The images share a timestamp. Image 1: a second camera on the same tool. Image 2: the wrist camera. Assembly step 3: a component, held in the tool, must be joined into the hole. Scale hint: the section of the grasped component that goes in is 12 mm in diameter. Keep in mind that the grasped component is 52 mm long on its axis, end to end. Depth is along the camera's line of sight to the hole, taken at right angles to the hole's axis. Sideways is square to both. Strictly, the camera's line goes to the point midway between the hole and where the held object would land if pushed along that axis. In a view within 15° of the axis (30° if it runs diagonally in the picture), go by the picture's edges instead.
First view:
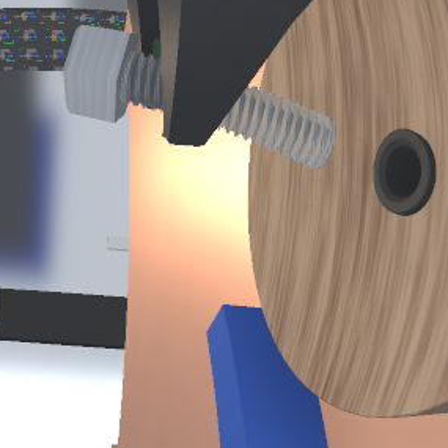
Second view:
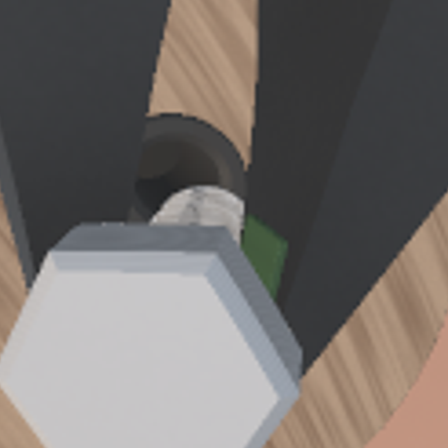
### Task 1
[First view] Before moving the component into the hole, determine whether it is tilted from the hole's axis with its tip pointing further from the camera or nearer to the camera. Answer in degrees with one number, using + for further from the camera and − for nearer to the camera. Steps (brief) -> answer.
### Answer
If it were straight, the component would be seen about 55° from end-on
It's seen about 71° from end-on
Its rear end leans 71 - 55 = 16° further from the camera, so its tip points nearer to the camera
=> -16

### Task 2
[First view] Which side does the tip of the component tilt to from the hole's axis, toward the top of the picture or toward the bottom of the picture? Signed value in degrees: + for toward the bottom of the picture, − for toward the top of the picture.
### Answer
8
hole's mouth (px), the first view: (399, 170)
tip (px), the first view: (323, 144)
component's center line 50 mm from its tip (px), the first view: (89, 68)
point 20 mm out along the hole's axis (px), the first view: (337, 146)
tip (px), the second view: (209, 231)
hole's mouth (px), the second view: (178, 182)
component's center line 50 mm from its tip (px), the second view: (144, 374)
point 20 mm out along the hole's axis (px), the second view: (209, 219)
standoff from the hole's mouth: 22.9 mm
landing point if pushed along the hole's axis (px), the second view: (173, 187)
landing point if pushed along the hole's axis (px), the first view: (396, 171)
